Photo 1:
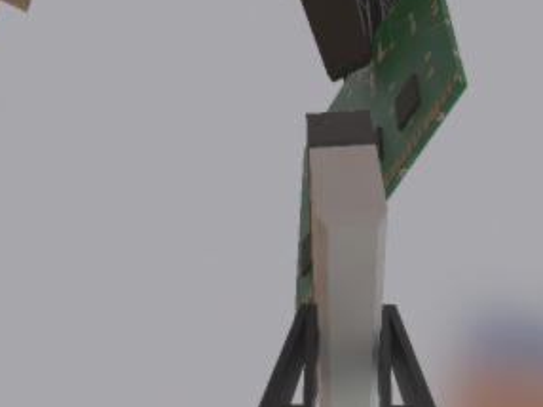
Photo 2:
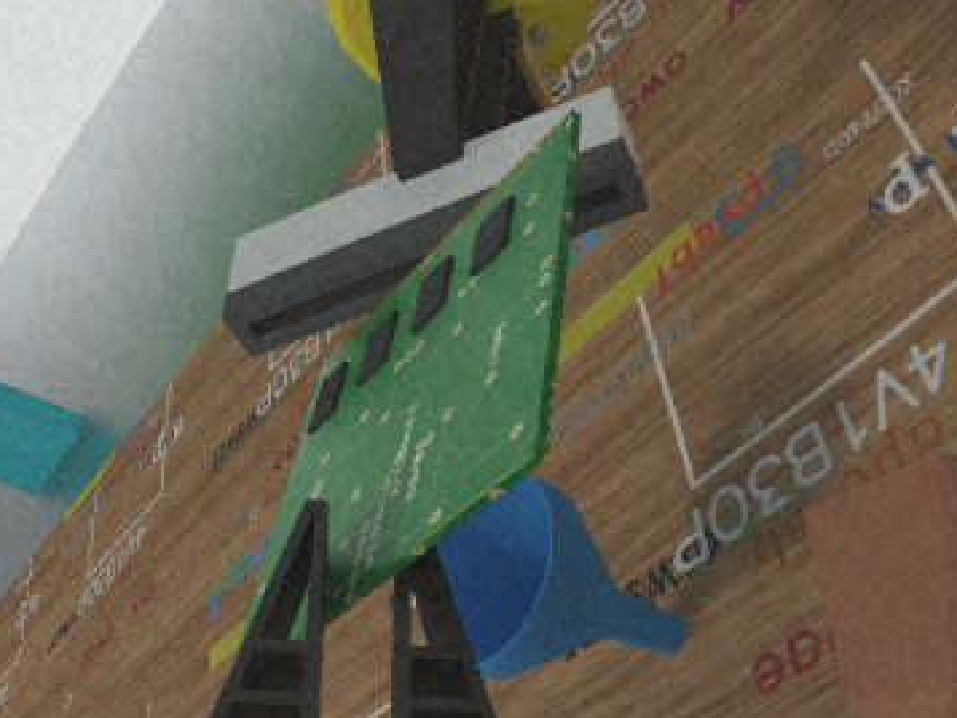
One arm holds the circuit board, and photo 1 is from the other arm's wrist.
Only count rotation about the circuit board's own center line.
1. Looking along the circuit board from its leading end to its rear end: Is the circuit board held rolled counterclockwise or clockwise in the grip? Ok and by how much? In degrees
counterclockwise, 32°
